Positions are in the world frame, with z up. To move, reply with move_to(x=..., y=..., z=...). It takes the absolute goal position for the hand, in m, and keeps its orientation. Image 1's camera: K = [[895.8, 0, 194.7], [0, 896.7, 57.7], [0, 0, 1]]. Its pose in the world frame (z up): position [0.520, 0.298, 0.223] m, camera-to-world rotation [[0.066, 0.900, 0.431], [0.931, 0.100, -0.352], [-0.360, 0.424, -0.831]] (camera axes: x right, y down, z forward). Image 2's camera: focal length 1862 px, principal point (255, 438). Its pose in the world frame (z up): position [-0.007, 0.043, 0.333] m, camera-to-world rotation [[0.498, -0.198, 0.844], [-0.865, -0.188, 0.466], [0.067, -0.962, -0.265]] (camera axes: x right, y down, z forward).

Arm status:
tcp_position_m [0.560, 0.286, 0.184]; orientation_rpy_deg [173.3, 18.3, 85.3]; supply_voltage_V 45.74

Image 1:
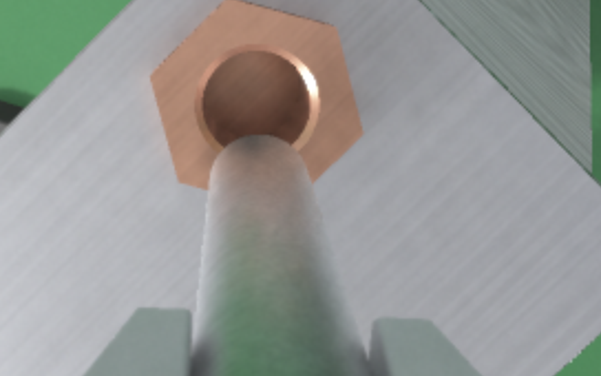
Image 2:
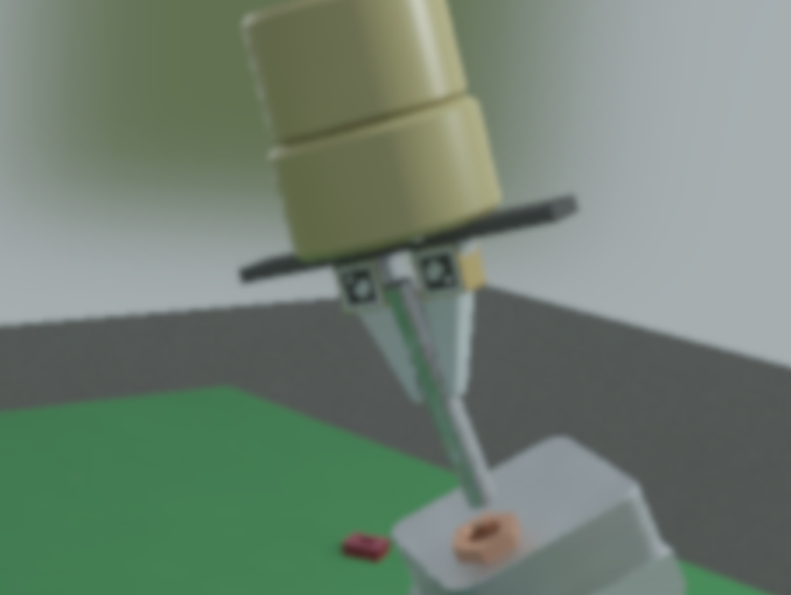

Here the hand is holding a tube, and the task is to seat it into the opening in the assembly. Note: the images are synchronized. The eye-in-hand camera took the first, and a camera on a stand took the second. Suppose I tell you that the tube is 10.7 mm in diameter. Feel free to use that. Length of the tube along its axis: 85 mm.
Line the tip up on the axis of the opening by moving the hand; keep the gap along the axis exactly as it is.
move_to(x=0.553, y=0.286, z=0.181)
